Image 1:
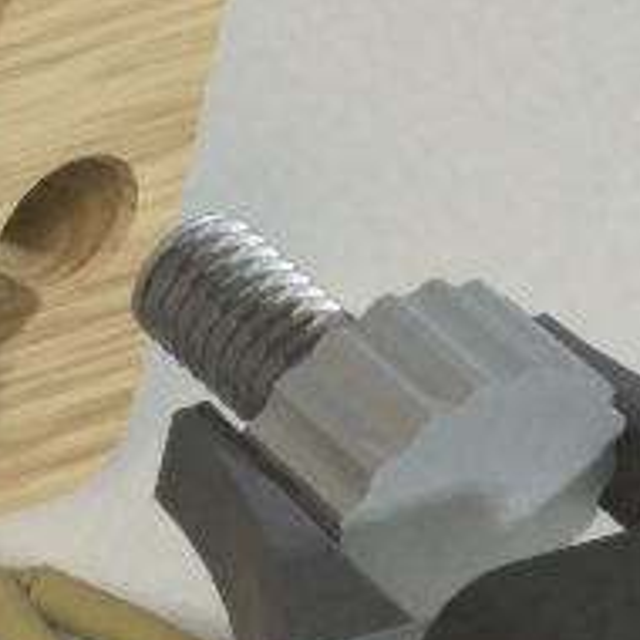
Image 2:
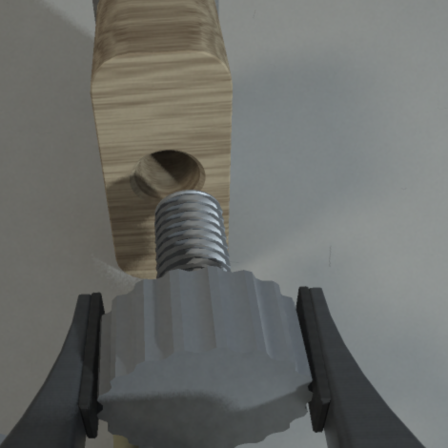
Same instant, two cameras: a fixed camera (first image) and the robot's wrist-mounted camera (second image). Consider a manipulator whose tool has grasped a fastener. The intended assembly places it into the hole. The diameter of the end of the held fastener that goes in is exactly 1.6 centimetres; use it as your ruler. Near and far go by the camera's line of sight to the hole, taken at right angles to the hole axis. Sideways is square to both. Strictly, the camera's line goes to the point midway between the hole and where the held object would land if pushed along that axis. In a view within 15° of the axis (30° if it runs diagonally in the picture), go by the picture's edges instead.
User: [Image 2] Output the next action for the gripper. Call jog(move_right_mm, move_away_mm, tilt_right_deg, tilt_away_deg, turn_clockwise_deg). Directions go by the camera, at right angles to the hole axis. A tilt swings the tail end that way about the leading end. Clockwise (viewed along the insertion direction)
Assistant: jog(-4.3, 3.1, 0, -1, 0)

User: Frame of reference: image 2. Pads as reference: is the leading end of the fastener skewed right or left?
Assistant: Left
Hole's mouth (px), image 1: [66, 230]
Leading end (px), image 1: [188, 270]
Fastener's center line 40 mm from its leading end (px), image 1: [425, 483]
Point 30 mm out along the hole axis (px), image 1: [235, 377]
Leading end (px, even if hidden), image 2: [187, 212]
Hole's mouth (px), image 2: [167, 178]
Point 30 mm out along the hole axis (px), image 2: [173, 271]
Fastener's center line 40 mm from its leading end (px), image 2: [202, 370]
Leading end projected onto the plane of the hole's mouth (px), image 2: [183, 168]
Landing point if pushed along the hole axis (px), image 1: [102, 197]

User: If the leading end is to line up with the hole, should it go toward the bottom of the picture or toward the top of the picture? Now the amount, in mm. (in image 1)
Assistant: Down, 5.2 mm

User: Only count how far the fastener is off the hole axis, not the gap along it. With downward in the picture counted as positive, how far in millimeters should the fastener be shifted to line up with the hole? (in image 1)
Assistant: +5.2 mm
